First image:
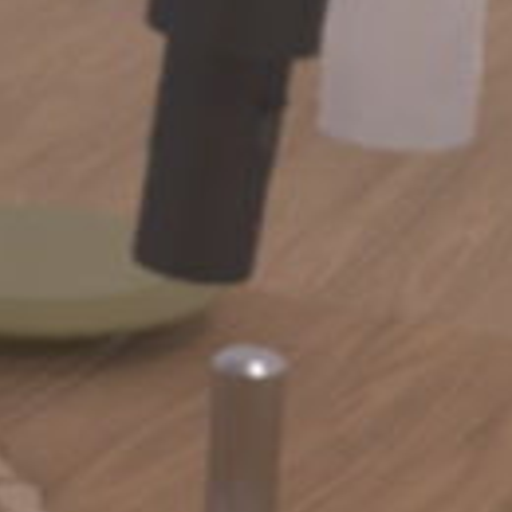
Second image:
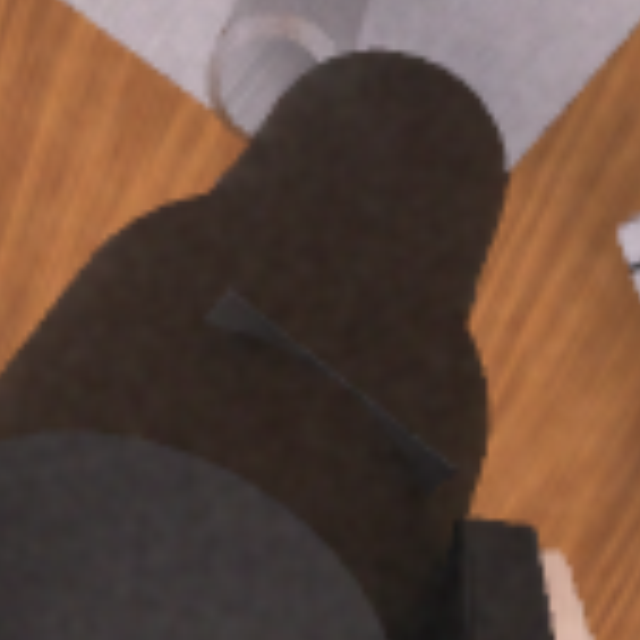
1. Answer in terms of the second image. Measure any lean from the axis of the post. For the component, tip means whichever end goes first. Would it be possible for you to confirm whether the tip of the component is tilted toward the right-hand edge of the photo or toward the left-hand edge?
It is tilted toward the right-hand edge.
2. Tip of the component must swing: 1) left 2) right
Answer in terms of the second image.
1
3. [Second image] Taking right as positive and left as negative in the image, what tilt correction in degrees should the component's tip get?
-6°
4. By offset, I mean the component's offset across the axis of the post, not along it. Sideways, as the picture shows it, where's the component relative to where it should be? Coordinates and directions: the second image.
Too far right
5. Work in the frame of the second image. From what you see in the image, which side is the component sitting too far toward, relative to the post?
The right
